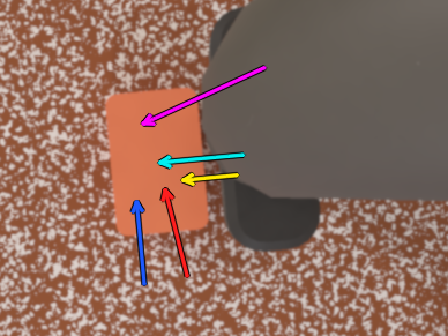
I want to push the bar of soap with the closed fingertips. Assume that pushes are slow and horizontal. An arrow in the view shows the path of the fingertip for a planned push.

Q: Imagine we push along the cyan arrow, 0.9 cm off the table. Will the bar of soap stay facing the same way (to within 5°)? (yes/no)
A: yes
